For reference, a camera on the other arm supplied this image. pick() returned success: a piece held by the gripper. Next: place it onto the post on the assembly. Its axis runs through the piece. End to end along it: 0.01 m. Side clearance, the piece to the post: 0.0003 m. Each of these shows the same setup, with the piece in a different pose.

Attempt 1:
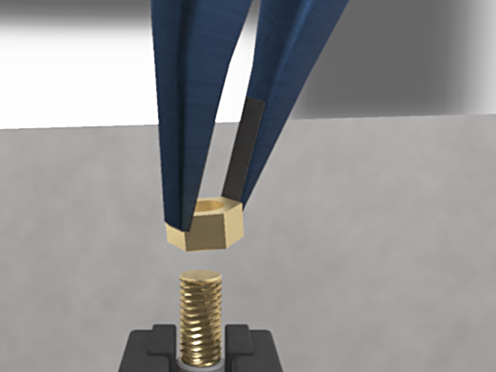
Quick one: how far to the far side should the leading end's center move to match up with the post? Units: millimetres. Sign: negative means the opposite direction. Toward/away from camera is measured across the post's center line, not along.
-10.4

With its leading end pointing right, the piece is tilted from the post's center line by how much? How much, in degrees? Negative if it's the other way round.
+5

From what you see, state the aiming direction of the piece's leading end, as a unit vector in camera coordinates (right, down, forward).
[0.08, 0.96, 0.28]

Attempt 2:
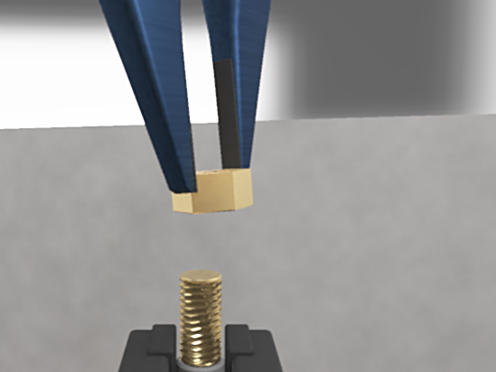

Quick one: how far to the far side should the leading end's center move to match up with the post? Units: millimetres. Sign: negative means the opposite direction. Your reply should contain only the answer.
-4.8

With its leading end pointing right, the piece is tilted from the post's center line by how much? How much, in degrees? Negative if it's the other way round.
+5

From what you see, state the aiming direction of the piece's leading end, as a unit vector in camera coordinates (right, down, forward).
[0.08, 0.99, 0.13]

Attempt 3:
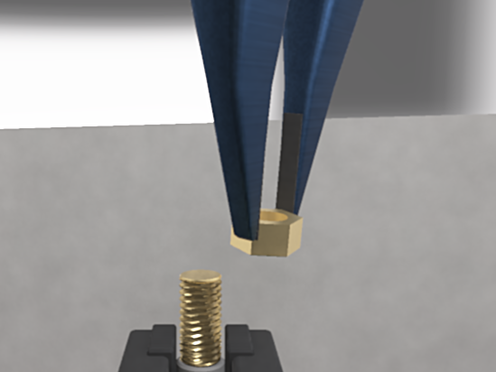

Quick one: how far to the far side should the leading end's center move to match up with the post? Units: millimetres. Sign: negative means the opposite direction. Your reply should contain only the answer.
-26.2

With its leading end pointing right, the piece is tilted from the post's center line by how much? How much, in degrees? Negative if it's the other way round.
-3

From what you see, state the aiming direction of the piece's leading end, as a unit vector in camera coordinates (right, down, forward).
[-0.05, 0.96, 0.26]

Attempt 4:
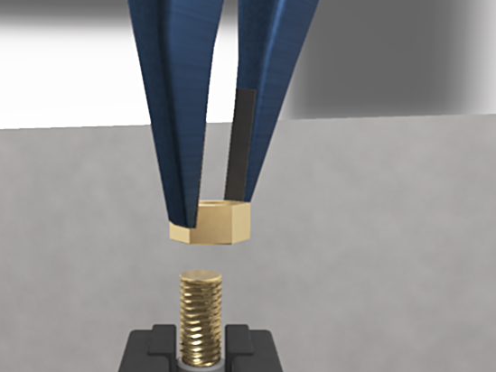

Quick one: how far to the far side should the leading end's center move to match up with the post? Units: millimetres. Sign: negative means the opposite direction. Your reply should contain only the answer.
-3.7

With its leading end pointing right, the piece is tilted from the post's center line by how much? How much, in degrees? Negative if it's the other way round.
0

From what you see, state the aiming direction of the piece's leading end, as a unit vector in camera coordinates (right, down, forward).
[0.00, 0.99, 0.11]

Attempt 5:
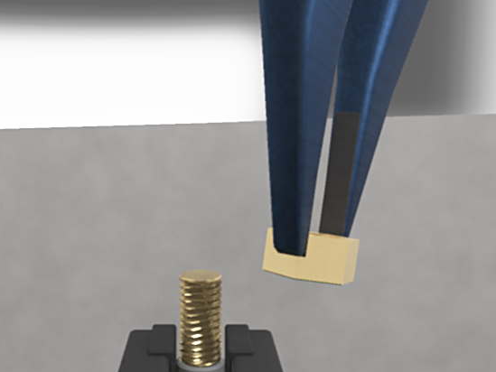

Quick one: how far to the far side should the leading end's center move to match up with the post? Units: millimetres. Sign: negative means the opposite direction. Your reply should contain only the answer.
+15.5

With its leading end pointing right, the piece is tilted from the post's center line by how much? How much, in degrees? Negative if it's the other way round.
-7

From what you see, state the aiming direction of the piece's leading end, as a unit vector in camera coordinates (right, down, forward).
[-0.13, 0.99, 0.04]

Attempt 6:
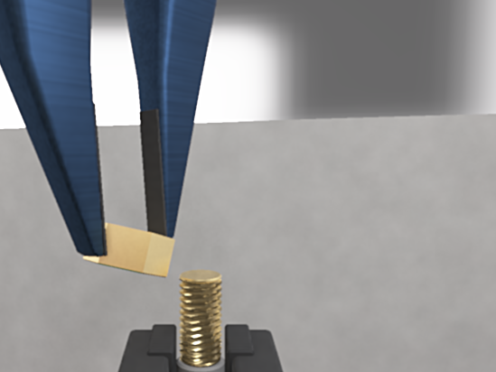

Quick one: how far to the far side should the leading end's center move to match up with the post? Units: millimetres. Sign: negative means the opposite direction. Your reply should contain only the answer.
+5.9

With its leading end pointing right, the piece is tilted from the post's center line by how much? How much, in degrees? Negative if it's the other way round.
-13

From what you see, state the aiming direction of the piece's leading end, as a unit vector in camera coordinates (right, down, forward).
[-0.21, 0.97, -0.09]
